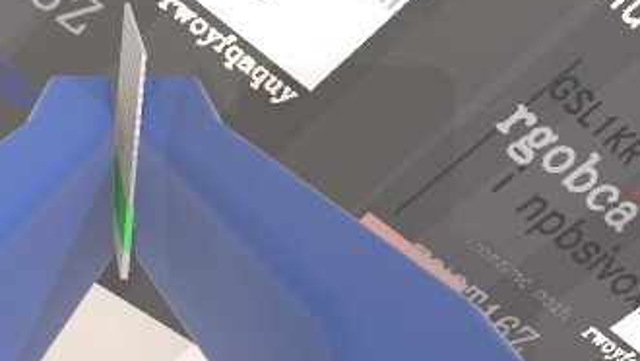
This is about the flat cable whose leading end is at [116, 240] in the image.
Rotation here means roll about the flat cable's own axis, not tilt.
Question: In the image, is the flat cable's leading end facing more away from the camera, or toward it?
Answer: away

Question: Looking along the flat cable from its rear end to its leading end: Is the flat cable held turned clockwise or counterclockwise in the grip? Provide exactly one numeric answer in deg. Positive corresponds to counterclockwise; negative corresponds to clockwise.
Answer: 5
